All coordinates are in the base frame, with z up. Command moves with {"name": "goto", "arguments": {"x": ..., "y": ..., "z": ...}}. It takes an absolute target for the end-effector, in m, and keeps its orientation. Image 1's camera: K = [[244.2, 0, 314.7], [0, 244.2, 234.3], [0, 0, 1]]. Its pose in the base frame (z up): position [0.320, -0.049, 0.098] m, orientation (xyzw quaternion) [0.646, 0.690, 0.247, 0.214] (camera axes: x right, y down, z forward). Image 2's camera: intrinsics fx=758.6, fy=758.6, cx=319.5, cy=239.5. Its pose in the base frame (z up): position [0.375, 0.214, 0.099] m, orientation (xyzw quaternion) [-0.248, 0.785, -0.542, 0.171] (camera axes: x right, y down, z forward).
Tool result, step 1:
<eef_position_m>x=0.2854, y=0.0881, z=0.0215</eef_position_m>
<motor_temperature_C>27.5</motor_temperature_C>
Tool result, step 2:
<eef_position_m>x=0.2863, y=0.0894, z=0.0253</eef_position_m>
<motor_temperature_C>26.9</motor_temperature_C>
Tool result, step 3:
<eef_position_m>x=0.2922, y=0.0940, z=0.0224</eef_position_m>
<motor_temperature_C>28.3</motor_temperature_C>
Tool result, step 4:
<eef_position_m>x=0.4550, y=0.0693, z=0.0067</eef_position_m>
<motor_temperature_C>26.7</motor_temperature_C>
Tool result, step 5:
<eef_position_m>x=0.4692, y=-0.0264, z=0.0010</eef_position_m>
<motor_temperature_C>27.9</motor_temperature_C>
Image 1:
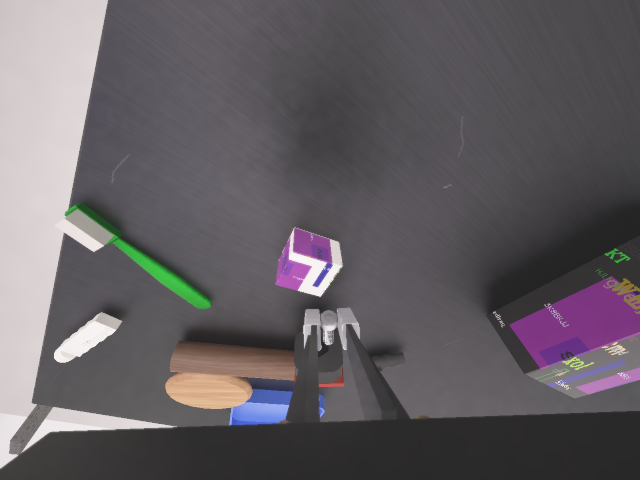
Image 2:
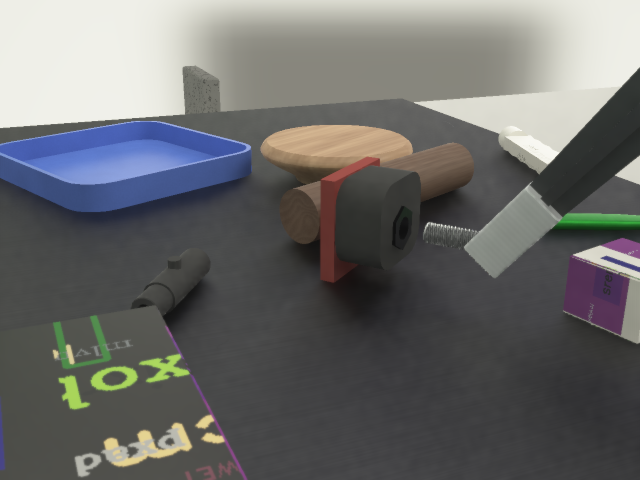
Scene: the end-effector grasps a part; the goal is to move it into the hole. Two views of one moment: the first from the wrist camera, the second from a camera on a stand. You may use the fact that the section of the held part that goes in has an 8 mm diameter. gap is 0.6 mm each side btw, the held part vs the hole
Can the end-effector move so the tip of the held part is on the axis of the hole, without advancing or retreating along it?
{"name": "goto", "arguments": {"x": 0.4699, "y": -0.0340, "z": -0.0020}}
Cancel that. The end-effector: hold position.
{"name": "goto", "arguments": {"x": 0.4692, "y": -0.0264, "z": 0.0010}}
